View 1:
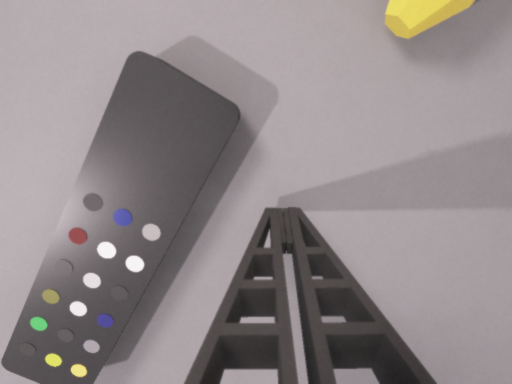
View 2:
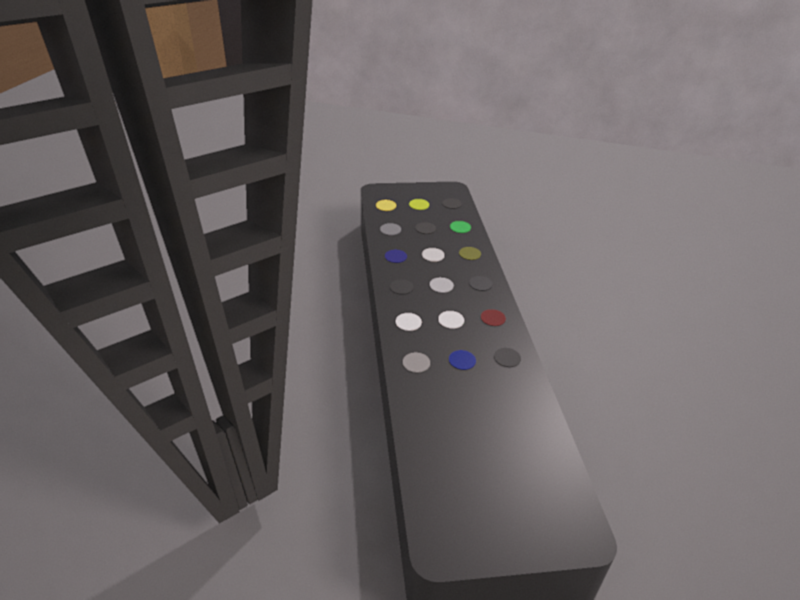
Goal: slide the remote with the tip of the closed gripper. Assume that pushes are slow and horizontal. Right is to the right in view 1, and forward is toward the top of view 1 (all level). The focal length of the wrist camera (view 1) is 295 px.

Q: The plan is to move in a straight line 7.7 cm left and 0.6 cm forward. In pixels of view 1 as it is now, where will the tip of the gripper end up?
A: [96, 199]

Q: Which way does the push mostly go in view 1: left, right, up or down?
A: left

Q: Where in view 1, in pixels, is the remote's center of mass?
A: [112, 247]

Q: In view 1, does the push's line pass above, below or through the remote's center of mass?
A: Above it

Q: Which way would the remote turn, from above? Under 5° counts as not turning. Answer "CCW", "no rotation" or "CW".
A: CCW
